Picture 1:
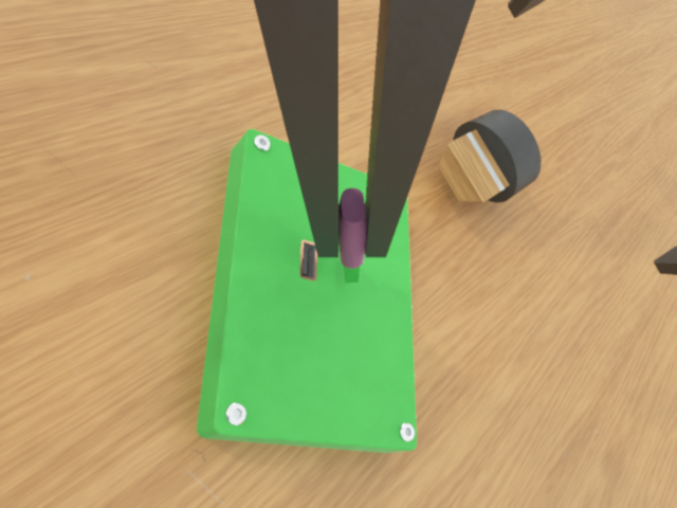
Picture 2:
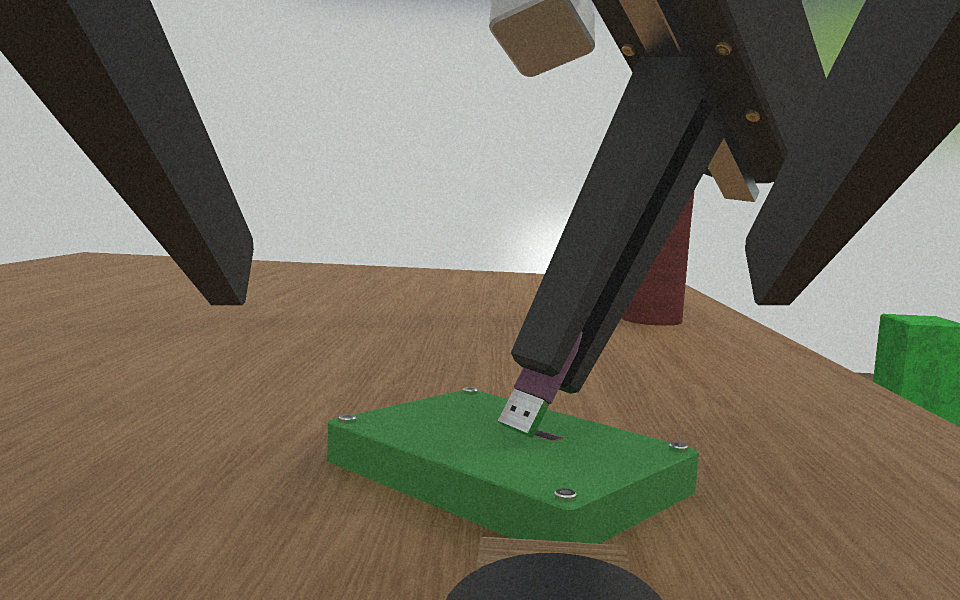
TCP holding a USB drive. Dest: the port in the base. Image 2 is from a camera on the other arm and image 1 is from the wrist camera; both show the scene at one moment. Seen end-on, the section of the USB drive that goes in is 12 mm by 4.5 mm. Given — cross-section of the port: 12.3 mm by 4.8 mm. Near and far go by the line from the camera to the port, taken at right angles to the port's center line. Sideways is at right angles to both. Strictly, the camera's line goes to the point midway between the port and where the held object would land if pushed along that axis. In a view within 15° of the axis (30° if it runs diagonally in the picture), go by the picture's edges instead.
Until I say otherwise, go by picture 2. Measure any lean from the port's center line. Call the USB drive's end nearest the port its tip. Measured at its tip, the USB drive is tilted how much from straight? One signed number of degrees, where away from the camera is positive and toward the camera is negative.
-25°

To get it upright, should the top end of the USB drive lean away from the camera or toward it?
toward

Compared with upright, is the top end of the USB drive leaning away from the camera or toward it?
away

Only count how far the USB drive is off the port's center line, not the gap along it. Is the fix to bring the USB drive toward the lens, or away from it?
Away from the lens, 10.7 mm.

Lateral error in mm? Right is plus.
-8.8 mm

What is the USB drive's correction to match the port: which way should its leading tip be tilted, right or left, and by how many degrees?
Right, 23 degrees

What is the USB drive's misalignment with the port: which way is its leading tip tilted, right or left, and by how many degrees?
Left, 23 degrees
